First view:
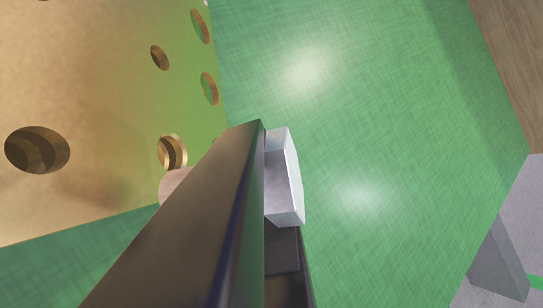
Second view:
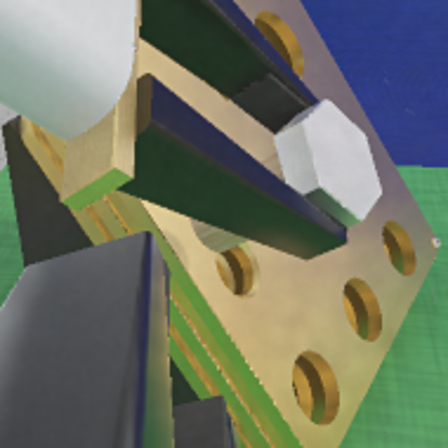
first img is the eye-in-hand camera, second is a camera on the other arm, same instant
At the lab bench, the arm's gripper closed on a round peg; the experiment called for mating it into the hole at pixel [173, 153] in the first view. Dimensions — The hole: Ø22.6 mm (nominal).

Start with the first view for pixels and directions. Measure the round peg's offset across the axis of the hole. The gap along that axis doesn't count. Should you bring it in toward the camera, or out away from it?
Out away from it

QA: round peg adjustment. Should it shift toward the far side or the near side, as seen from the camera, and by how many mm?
Far side, 27 mm

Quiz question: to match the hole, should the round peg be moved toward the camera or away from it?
Away from it

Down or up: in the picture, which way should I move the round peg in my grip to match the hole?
up

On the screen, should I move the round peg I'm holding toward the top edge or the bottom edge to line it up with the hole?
top
